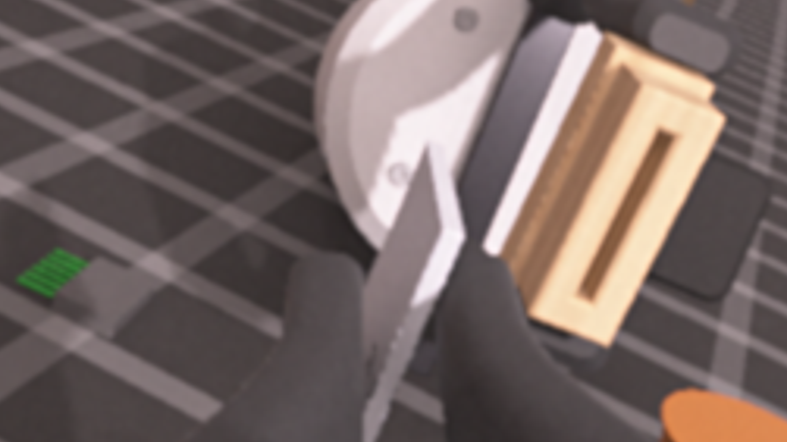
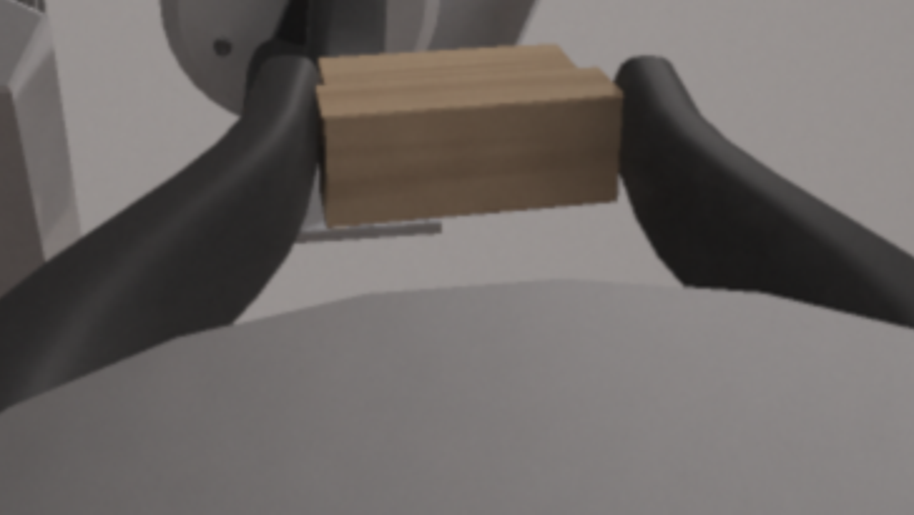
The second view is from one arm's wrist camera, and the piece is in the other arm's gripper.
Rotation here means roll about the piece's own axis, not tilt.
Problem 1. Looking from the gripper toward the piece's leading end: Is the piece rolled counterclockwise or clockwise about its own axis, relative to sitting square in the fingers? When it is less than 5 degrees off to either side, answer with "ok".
clockwise
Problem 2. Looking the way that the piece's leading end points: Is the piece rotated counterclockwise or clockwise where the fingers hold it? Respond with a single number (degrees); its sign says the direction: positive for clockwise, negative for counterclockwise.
+21.5
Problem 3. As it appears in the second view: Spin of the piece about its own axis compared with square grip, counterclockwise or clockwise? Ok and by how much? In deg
counterclockwise, 21.5 degrees
